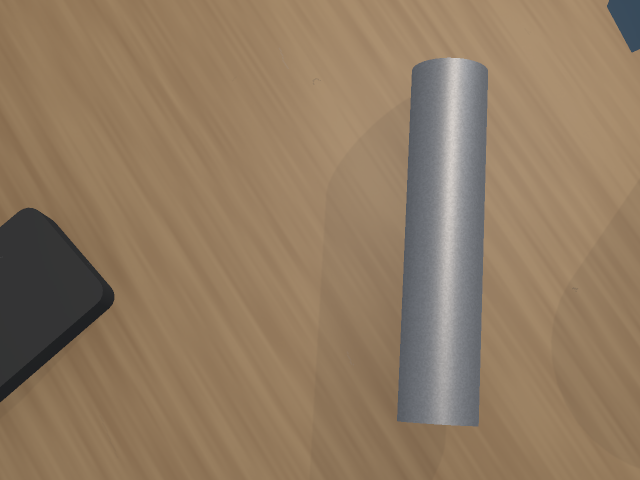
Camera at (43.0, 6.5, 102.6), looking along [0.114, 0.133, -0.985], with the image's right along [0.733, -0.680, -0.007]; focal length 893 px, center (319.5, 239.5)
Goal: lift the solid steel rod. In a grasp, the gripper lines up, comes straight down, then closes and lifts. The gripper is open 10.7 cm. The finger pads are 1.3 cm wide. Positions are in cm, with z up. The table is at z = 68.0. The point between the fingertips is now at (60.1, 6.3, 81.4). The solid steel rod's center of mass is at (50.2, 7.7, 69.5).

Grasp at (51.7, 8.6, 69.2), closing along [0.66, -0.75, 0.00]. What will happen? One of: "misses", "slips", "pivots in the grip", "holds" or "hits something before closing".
holds
